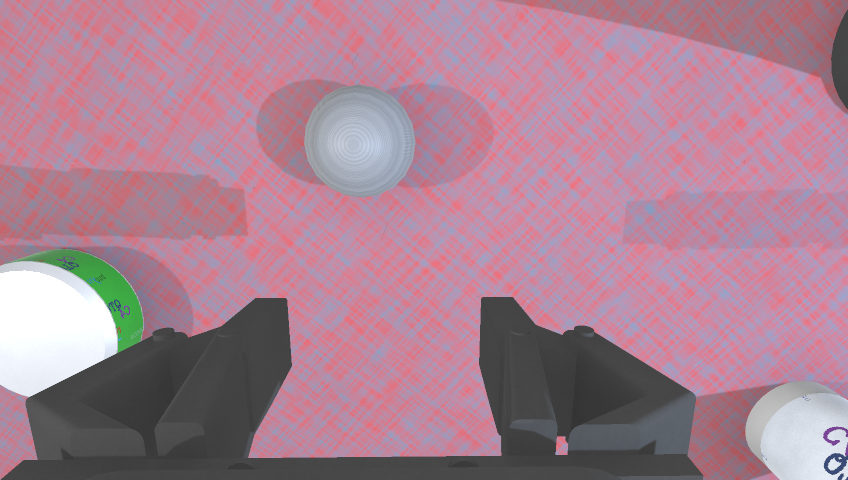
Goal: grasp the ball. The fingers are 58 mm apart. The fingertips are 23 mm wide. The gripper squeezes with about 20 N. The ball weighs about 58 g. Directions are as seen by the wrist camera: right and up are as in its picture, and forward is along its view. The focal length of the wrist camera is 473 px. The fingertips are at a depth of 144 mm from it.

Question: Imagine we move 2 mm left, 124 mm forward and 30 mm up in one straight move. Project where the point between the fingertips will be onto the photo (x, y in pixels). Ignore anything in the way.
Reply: (399, 237)

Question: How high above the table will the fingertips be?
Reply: 20 mm

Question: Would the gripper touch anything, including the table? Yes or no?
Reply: No
